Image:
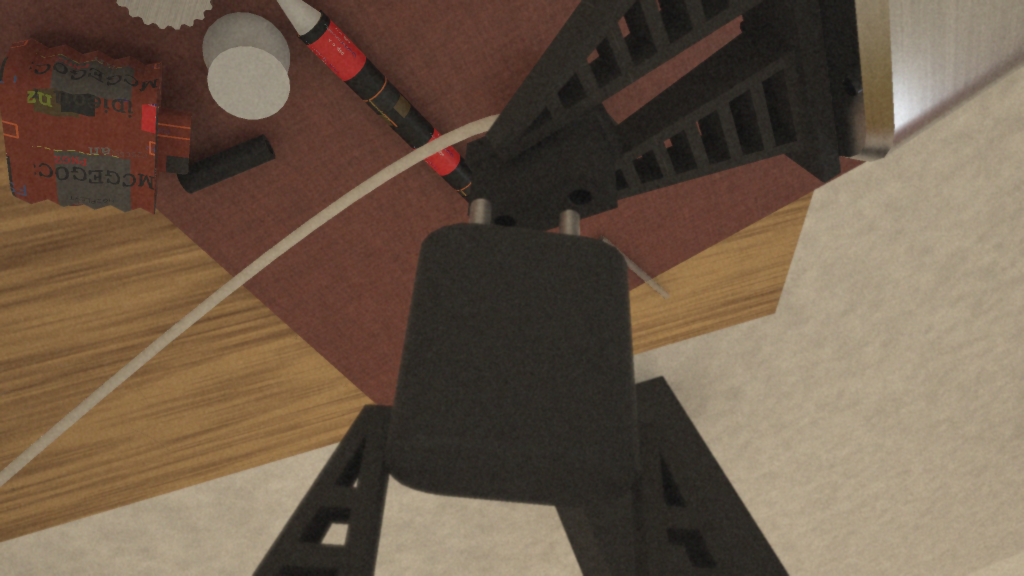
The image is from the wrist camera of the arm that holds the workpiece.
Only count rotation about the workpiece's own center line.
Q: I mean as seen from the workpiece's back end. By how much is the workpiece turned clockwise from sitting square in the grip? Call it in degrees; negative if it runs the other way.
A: +5
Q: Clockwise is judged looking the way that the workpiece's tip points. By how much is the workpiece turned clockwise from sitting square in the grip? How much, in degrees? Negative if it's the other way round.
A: +5
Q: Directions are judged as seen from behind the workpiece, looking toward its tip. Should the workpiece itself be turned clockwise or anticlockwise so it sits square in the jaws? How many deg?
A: Anticlockwise, 5 degrees
